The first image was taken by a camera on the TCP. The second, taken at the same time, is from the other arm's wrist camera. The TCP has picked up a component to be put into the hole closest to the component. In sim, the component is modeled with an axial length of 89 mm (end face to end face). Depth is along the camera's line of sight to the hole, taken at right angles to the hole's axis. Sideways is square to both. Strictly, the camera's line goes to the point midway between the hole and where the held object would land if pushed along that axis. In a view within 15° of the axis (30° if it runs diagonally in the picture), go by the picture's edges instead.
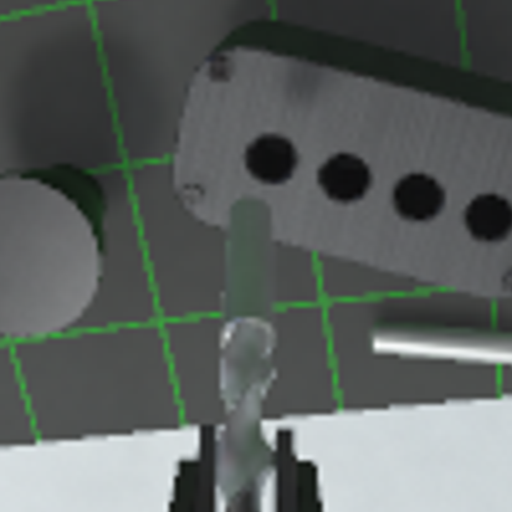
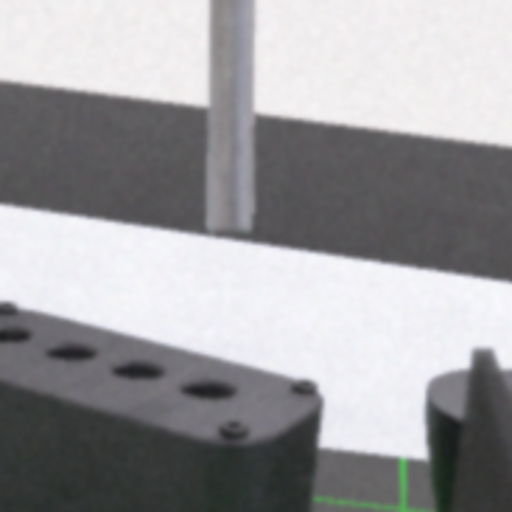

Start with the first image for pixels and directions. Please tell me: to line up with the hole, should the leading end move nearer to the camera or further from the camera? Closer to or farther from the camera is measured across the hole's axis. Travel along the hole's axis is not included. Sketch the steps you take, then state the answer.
The first image: leading end at (250, 214), hole at (271, 159)
The second image: leading end at (229, 232), hole at (208, 389)
Let g be the gap along the axis, d the offset away from the first image's camera, and s the offset to the right in the first image
s ≈ 0.3 mm
In the first image it looks 10.0 mm out along the axis: 0.28 g + 0.96 d = 10.0
In the second image it looks 25.9 mm out along the axis: 0.94 g + 0.28 d + 0.21 s = 25.9
Solving: g = 26.7 mm, d = 2.6 mm
Answer: nearer

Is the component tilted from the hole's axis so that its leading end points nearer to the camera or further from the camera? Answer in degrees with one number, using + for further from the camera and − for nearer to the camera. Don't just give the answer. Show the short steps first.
Leading end at (250, 214)
50 mm back along its center line: (247, 381)
If it were straight, that would be at (202, 331)
The difference has a component of 32.5 px further from the camera
At about 6.87 px/mm, that's 32.5 / 6.87 = 4.7 mm
Its back end leans asin(4.7 / 50) = 5° that way, so its leading end points nearer to the camera
Answer: -5

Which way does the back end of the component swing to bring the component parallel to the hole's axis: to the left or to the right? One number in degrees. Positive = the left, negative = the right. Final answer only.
9
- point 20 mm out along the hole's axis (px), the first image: (259, 188)
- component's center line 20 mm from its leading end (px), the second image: (231, 108)
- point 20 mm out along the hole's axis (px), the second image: (217, 275)
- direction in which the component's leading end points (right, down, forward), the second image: [-0.01, 0.98, 0.21]
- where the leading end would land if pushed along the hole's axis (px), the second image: (216, 385)
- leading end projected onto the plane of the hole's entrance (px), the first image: (267, 172)
